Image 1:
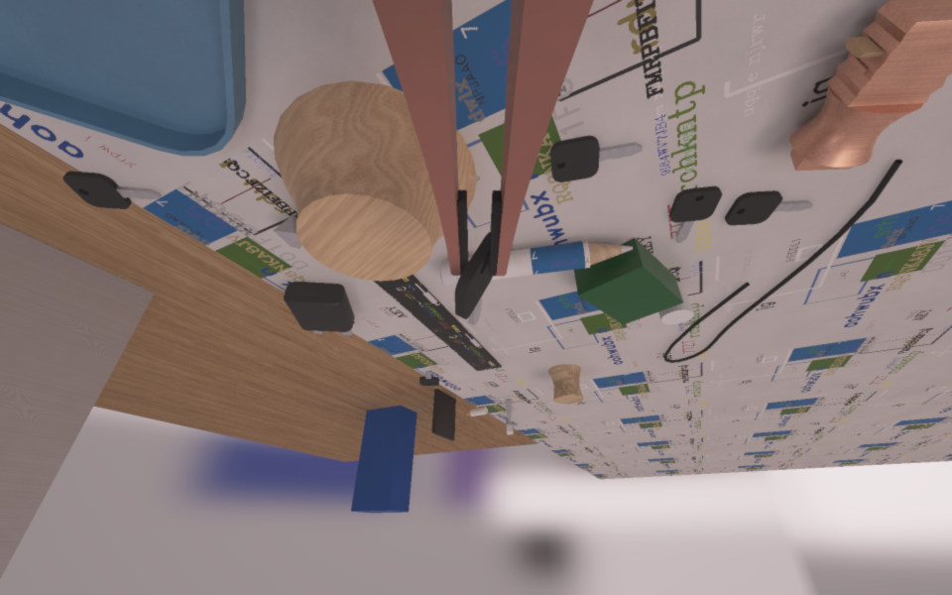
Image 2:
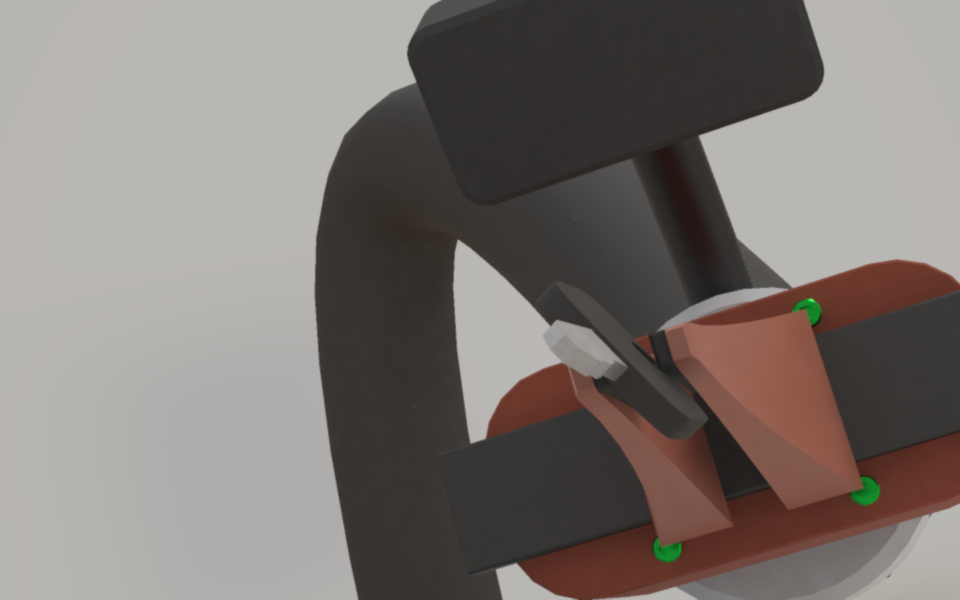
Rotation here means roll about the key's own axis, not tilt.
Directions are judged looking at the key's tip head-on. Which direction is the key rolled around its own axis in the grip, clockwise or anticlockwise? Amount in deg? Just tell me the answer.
27° anticlockwise
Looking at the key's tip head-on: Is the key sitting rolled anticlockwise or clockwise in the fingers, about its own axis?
anticlockwise
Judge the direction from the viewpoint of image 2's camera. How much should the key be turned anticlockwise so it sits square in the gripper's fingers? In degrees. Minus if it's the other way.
-27
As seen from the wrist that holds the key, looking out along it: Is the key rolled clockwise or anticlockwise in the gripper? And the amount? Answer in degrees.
27° clockwise
